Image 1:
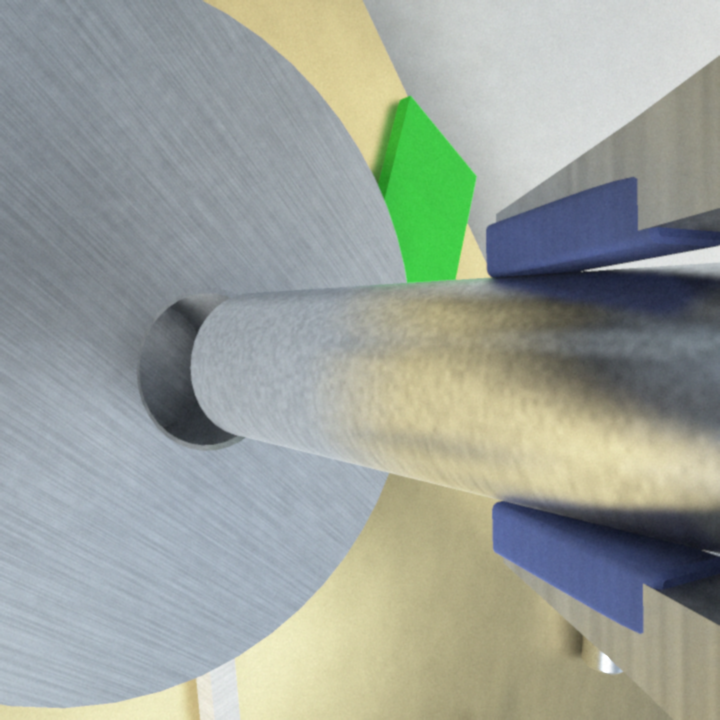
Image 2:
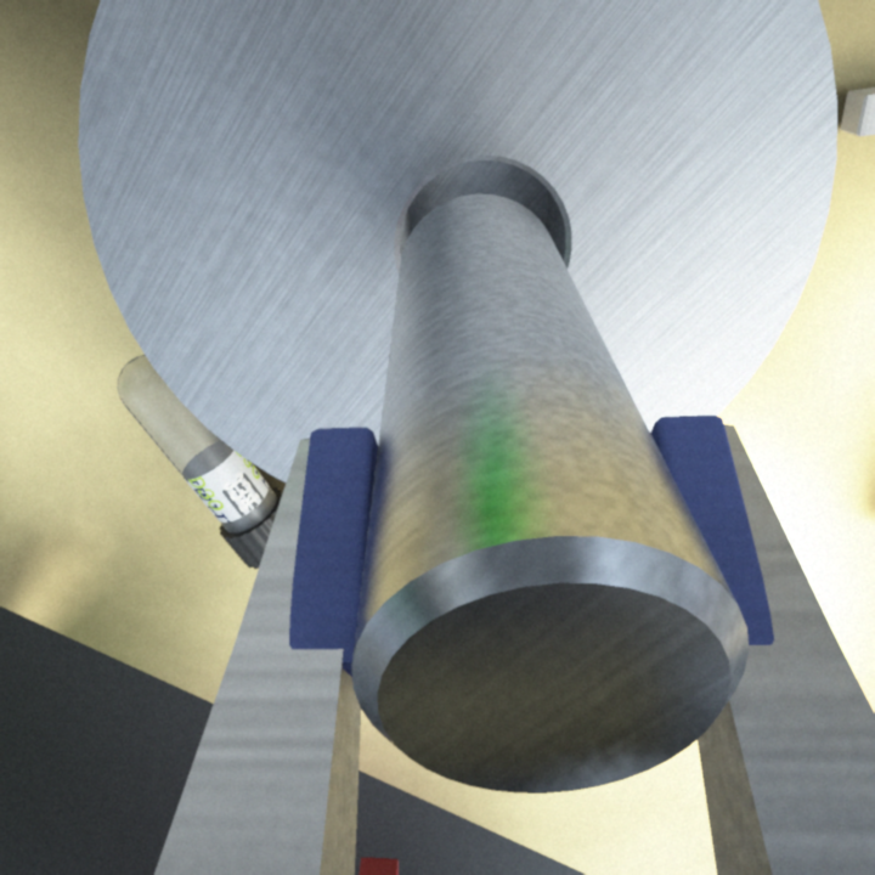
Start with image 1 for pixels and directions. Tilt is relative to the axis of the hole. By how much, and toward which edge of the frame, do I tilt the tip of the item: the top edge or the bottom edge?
2° toward the bottom edge
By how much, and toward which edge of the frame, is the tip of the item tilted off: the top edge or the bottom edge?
2° toward the top edge
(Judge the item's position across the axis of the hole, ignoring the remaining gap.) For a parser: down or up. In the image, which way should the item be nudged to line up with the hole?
down
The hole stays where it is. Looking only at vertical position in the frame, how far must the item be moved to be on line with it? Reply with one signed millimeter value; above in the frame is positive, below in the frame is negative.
-1.3 mm
